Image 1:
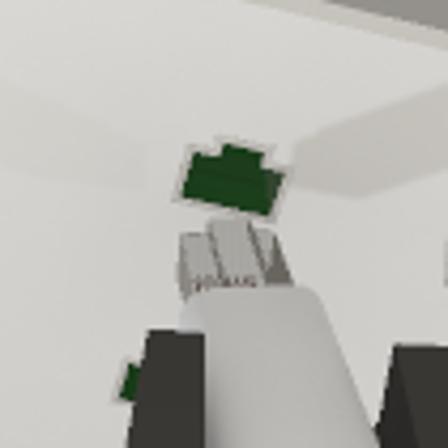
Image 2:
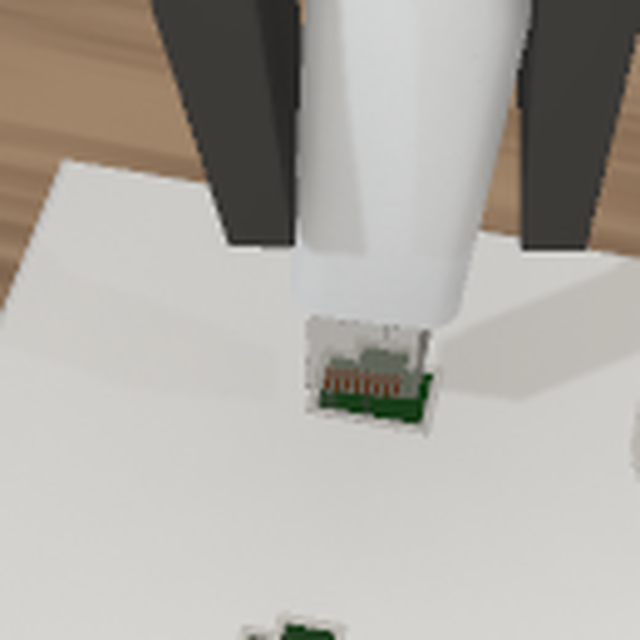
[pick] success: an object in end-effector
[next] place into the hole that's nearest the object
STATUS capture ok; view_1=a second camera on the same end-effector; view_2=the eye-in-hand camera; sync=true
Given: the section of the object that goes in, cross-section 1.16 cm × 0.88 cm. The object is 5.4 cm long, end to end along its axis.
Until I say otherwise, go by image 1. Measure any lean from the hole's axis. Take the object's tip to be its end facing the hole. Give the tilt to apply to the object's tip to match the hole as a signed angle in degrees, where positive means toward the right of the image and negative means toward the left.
+8.8°

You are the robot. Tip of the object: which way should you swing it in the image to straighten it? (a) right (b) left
a

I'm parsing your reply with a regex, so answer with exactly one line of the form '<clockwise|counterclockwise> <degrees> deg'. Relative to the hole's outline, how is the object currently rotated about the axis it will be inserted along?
counterclockwise 11.2 deg

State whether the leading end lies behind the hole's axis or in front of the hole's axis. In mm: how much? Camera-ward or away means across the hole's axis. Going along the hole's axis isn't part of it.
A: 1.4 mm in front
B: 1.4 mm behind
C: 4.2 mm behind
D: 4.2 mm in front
C

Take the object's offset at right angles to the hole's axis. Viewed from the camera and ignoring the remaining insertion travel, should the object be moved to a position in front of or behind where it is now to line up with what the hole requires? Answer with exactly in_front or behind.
in_front

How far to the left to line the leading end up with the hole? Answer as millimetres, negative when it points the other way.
-1.3

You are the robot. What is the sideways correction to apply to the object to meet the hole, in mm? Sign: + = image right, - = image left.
+1.3 mm

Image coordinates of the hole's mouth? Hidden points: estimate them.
[232, 184]

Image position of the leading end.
[224, 252]

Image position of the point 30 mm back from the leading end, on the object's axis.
[276, 426]

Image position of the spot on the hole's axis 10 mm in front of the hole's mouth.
[234, 227]

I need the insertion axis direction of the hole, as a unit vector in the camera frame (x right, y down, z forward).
[0.03, -0.50, 0.86]

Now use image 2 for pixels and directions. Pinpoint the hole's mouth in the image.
[375, 390]

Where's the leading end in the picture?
[361, 368]

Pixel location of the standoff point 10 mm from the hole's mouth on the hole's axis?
[370, 330]

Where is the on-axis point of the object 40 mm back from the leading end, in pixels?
[410, 38]

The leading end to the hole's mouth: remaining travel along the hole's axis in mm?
9.3 mm

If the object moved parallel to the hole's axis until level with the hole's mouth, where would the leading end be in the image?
[367, 422]

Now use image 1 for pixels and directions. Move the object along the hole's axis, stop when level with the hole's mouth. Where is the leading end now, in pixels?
[223, 212]

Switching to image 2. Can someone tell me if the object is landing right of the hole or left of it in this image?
It's landing left of it.

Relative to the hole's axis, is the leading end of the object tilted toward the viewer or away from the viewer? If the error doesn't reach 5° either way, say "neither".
neither
